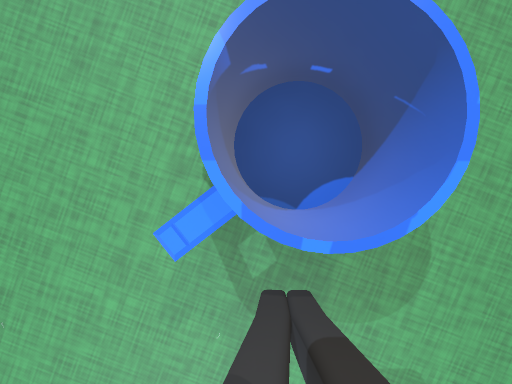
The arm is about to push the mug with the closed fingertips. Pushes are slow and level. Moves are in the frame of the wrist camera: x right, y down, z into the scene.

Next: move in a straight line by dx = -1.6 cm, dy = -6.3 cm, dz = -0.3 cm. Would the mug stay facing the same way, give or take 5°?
No
